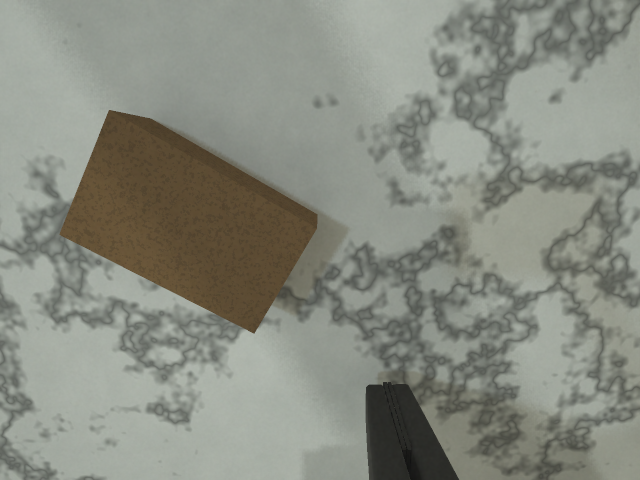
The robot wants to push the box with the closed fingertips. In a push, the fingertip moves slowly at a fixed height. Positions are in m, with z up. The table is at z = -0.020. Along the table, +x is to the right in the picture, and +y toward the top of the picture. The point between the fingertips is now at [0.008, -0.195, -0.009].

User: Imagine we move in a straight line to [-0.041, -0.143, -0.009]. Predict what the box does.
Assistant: It slides along with almost no turn.
